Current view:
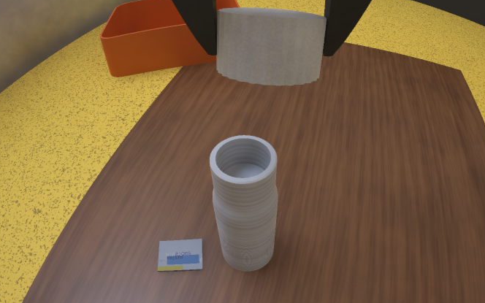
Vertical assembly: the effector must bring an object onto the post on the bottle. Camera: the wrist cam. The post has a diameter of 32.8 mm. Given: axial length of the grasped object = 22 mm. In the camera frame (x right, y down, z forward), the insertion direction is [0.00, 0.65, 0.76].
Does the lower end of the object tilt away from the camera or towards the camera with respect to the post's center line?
Towards
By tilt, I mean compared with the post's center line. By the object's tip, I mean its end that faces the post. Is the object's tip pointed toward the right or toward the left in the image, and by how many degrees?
Toward the left, 3.4°
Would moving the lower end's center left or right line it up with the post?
Left
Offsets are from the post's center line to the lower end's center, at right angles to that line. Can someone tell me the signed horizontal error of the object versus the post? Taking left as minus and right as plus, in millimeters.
+11 mm
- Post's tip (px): (243, 156)
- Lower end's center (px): (268, 69)
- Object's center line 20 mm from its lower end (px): (271, 18)
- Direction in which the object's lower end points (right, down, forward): [-0.06, 0.82, 0.57]
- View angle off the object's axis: 75.1°
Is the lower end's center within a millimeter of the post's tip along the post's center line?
No
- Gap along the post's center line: 48 mm
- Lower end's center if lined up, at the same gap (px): (239, 69)
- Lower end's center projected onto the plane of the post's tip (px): (266, 157)
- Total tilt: 15.2°
